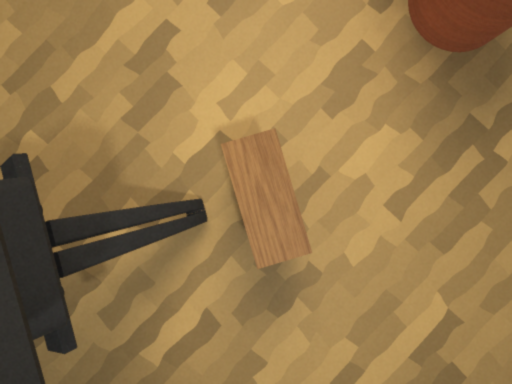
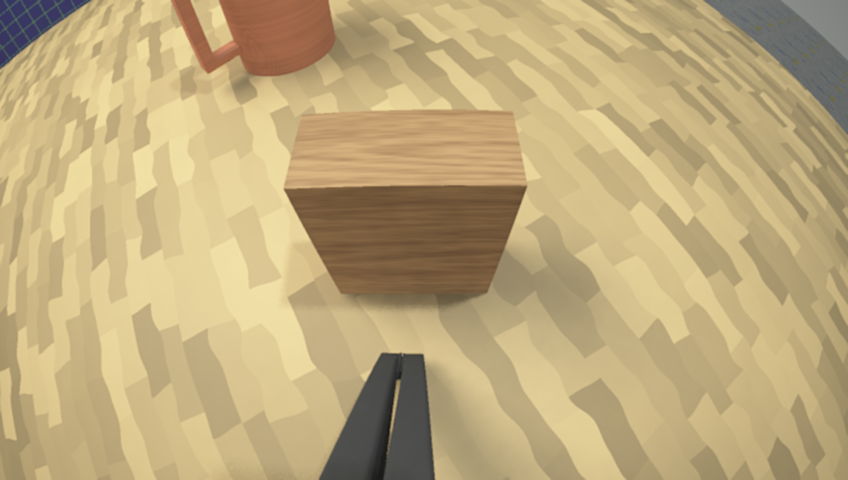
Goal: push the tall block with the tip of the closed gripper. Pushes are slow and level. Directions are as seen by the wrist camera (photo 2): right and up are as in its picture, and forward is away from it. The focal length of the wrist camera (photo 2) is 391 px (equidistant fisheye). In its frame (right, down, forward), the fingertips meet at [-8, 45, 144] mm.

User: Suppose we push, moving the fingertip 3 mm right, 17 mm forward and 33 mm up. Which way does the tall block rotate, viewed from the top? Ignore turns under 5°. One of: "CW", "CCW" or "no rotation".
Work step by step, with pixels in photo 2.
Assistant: The push goes from [402, 357] to [412, 268].
In photo 2, it goes mostly up.
The center of mass is at [410, 218]. Projected to the push's height, it's at [413, 259].
The push's line passes through the center of mass.
Pushing up, through the center of mass, slides it with almost no turn.
Answer: no rotation
